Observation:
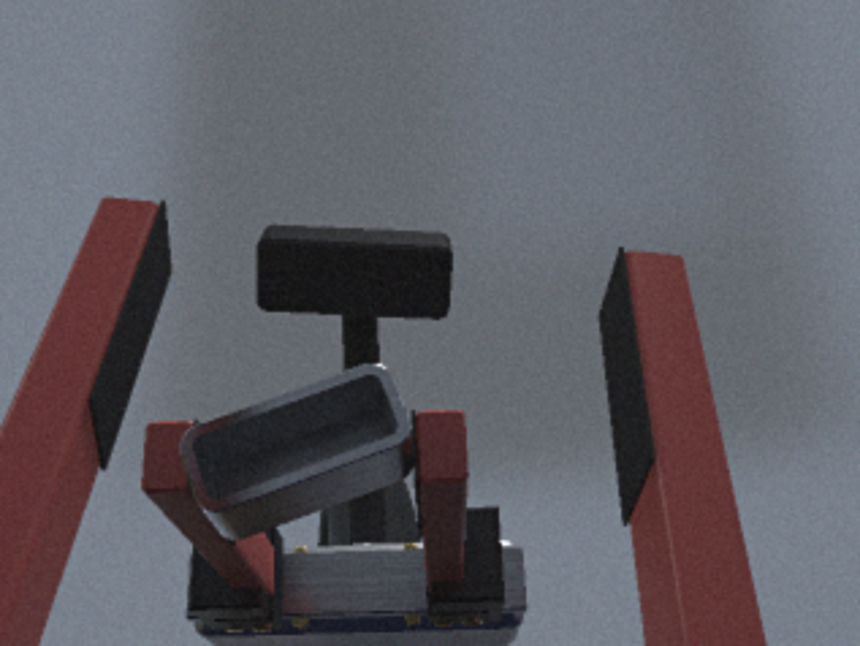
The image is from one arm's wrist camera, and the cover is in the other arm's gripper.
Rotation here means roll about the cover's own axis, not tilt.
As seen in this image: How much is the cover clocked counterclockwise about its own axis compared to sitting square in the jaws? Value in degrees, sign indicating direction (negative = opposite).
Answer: 19
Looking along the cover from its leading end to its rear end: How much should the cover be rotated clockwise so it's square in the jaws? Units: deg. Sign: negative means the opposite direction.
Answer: 19
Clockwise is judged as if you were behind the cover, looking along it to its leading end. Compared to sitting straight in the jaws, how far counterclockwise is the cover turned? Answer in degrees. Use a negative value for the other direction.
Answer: -19
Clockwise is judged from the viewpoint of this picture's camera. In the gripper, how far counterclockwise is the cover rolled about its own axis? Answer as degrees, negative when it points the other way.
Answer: 19
